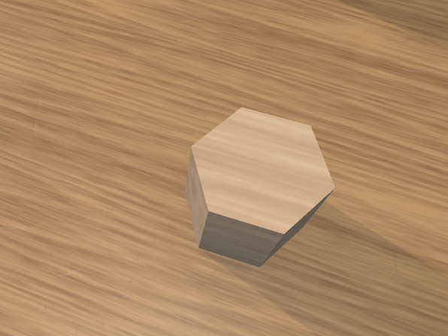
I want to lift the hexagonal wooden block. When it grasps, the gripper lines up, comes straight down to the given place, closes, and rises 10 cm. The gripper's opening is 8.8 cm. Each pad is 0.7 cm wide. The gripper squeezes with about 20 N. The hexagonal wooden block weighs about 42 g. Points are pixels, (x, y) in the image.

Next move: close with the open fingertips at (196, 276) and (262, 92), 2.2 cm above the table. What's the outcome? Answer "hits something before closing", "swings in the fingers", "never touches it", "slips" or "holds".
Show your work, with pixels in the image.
Way in: clear.
The fingers overlap it by 1.7 cm from their tips.
Width at the pads: 4.5 cm
Once gripped, the pads press on it head-on.
Weight: about 42 g
Center of mass: (250, 190), 0.9 cm horizontally from the middle of where it's gripped
The pads can hold that.
Answer: holds
